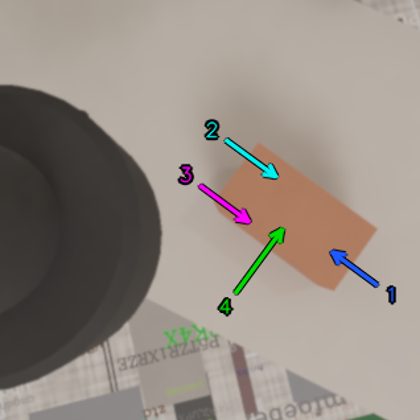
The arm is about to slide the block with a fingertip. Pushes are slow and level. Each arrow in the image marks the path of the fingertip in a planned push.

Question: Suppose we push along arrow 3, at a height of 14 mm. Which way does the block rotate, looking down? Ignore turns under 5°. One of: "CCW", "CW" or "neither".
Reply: CCW
